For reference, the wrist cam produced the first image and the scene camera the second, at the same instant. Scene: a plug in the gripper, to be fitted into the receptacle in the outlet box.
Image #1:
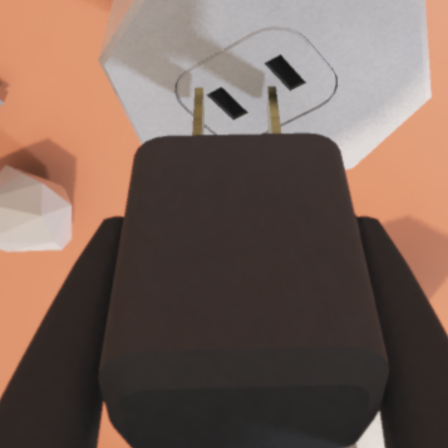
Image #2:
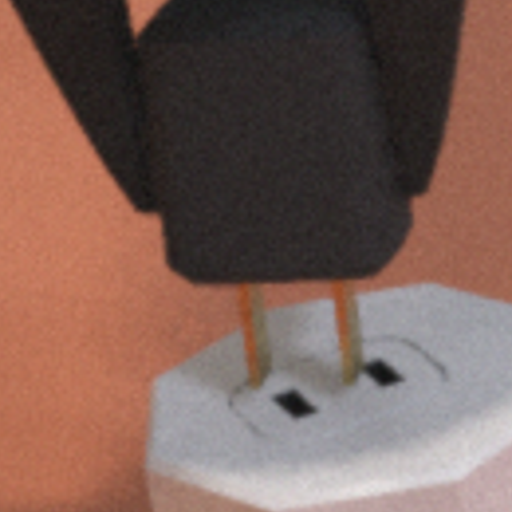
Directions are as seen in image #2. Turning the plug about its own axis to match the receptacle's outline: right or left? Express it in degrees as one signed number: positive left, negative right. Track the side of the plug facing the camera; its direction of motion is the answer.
-36
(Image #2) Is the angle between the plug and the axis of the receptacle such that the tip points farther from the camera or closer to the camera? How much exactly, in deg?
4° closer
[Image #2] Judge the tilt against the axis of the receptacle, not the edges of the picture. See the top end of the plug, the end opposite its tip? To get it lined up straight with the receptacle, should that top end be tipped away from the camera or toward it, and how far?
Toward the camera, 4 degrees.
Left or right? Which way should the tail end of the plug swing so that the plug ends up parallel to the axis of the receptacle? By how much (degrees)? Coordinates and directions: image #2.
2° left
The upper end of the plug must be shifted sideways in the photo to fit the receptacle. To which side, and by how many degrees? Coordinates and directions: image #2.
Left, 2°
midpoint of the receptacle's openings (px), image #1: (255, 88)
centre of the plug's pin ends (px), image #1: (235, 99)
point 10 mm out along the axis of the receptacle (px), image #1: (257, 130)
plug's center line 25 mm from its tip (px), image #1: (238, 210)
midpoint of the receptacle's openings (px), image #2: (338, 388)
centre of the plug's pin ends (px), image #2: (308, 379)
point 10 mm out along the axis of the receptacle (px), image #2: (327, 322)
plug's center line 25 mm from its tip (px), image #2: (286, 205)
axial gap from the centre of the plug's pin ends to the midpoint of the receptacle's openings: 1.9 mm
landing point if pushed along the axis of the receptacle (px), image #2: (310, 392)
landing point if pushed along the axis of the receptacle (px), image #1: (235, 92)
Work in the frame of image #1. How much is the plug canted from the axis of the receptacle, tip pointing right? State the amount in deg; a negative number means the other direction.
-1
